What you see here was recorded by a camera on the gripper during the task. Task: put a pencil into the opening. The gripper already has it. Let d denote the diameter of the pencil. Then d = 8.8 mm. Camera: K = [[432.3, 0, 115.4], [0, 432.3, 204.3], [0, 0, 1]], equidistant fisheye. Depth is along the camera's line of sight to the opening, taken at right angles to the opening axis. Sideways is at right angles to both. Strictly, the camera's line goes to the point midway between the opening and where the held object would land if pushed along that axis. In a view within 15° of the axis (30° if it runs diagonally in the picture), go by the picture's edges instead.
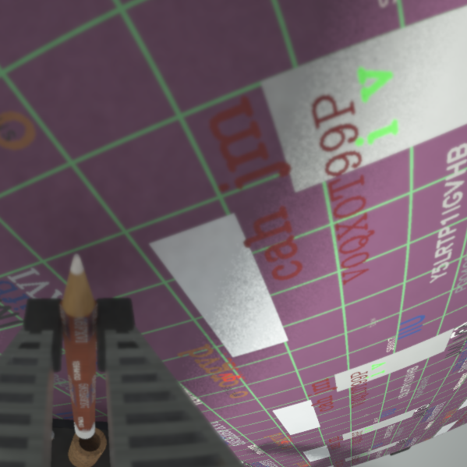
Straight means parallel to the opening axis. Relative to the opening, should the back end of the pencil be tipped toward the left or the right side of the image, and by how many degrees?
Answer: Toward the right side, 6 degrees
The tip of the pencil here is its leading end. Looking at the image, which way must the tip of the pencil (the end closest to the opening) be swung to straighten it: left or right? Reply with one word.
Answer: left
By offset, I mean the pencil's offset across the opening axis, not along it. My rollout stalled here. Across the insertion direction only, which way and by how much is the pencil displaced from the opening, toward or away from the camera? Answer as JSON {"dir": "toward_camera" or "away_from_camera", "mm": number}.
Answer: {"dir": "away_from_camera", "mm": 2}
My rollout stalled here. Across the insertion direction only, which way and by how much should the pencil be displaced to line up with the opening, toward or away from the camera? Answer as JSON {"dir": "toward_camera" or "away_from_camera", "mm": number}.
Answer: {"dir": "toward_camera", "mm": 2}
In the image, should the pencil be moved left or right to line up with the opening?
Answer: Right
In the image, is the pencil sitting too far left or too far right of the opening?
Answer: Left
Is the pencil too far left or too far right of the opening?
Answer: left
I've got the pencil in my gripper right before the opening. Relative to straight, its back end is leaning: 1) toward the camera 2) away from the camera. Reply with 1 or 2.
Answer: 1
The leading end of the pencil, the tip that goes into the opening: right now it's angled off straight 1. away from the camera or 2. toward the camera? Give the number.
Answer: 1
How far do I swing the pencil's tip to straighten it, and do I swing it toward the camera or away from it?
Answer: 3°, toward the camera
